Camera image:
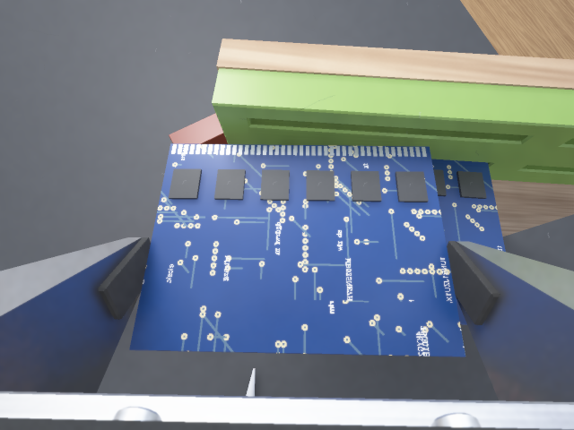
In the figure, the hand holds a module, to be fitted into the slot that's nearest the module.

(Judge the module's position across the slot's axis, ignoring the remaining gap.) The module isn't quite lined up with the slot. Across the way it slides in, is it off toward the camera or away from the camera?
away
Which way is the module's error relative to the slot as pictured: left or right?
Left
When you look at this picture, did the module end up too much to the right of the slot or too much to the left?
left
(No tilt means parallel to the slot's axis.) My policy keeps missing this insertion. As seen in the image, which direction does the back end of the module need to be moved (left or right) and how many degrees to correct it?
Left, 3 degrees
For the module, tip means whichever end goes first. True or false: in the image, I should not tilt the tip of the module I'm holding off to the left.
True
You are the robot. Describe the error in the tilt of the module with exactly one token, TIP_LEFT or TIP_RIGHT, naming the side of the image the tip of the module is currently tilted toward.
TIP_LEFT
